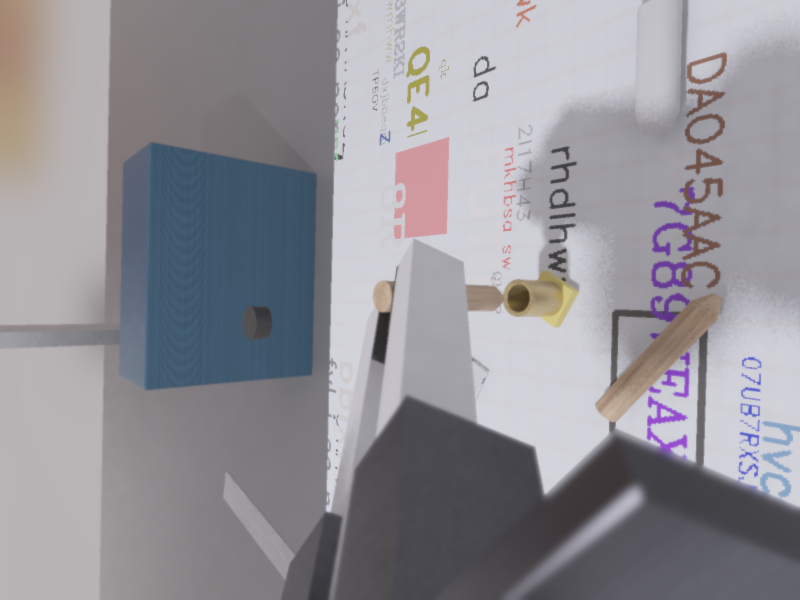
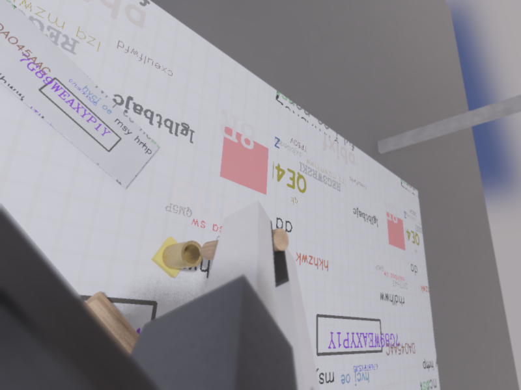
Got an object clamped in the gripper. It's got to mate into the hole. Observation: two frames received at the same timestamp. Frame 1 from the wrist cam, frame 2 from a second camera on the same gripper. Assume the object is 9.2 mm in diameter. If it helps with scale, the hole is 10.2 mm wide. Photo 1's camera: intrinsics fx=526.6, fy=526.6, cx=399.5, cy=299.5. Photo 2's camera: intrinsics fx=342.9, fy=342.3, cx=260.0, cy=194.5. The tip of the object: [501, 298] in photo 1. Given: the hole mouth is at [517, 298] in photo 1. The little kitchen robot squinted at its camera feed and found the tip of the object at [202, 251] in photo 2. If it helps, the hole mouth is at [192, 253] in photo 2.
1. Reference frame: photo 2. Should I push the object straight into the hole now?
Yes. It's lined up and straight, so slide it straight in.
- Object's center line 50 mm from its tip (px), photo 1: [392, 296]
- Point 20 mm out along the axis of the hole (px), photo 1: [481, 297]
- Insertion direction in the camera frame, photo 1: [0.77, 0.01, 0.64]
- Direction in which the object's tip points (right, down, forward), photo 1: [0.77, 0.01, 0.64]
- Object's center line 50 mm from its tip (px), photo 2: [274, 240]
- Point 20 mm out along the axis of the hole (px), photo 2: [216, 250]
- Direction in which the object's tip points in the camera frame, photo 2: [-0.71, 0.21, 0.67]
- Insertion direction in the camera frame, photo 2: [-0.71, 0.21, 0.67]
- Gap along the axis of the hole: 9.3 mm
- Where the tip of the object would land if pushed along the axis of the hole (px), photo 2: [192, 253]
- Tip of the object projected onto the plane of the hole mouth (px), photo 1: [517, 299]
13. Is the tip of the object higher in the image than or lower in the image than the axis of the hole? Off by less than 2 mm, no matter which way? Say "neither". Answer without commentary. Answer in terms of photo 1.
neither
